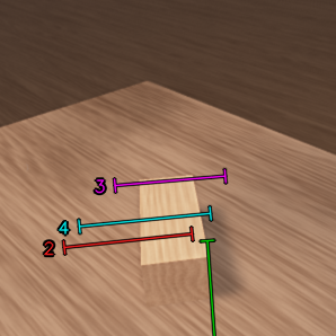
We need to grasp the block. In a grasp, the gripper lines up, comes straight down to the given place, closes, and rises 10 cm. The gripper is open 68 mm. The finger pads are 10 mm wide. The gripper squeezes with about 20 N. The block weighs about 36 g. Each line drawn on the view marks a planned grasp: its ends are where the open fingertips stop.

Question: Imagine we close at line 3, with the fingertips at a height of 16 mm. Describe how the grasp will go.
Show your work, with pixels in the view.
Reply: Open fingertips: (115, 185) and (225, 176)
Way in: clear.
Between the pads: nothing. They close 8 mm to the side of it.
Answer: The fingers miss it, and close on air.
